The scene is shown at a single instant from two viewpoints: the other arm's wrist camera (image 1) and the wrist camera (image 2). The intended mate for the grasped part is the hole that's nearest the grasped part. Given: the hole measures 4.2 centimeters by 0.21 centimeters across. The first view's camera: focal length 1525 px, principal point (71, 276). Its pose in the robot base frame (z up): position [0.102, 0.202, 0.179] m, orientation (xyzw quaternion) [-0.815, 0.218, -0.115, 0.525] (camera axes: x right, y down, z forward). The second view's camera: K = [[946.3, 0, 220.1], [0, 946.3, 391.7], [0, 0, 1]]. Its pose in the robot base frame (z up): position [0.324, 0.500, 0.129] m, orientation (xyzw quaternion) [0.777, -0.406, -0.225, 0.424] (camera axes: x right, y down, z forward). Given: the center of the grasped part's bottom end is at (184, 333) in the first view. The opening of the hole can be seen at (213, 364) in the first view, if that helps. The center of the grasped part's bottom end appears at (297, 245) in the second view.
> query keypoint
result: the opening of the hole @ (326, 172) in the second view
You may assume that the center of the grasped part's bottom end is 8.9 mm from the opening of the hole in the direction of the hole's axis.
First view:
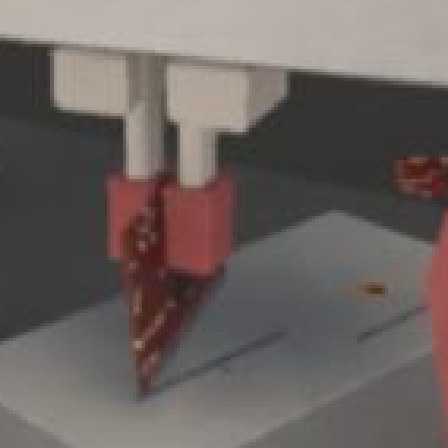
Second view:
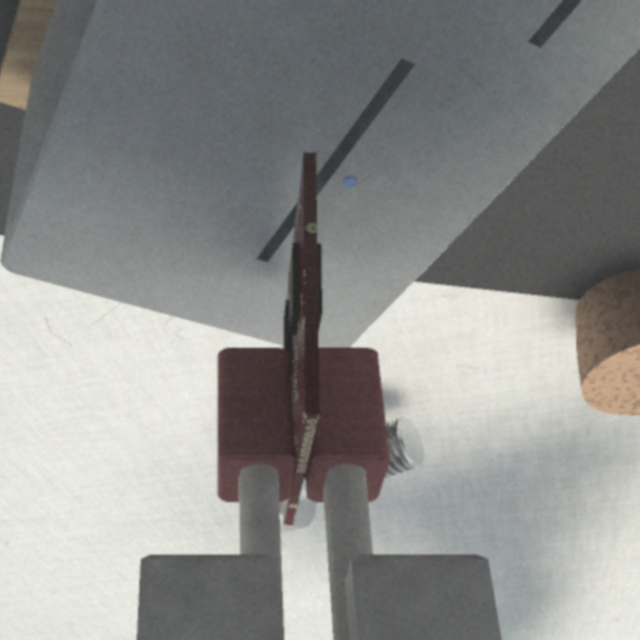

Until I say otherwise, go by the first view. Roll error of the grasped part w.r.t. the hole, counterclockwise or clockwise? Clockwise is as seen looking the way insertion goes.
Counterclockwise
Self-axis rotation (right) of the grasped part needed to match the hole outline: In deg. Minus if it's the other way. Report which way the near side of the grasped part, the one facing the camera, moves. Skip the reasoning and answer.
-24
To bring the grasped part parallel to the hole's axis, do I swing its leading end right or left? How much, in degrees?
5 deg left
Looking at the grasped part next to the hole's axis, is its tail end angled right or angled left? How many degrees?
5 deg left
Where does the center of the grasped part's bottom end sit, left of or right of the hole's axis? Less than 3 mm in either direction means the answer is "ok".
Left
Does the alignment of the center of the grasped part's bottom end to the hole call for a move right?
Yes
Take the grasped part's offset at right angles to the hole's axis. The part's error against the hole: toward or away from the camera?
Toward
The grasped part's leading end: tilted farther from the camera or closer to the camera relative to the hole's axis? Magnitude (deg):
7 deg farther
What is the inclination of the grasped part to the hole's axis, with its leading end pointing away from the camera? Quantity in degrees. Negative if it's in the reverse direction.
+7
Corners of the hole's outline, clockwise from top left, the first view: (133, 397), (281, 330), (288, 333), (140, 401)
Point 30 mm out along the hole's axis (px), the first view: (213, 230)
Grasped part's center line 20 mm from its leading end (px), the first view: (175, 248)
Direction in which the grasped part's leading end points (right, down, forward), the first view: [0.13, 0.84, 0.52]
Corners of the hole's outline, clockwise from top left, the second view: (401, 58), (415, 63), (267, 262), (256, 259)
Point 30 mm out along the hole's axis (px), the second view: (339, 344)
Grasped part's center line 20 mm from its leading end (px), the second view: (298, 371)
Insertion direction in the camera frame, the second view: [0.01, -0.84, 0.54]
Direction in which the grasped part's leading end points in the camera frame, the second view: [0.03, -0.91, 0.41]
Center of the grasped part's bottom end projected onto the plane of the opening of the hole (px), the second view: (295, 199)
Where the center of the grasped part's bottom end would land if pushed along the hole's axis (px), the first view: (185, 372)
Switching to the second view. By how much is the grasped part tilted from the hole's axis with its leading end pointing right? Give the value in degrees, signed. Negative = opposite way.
+2
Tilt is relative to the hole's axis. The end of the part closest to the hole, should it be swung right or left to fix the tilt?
It should be swung left.
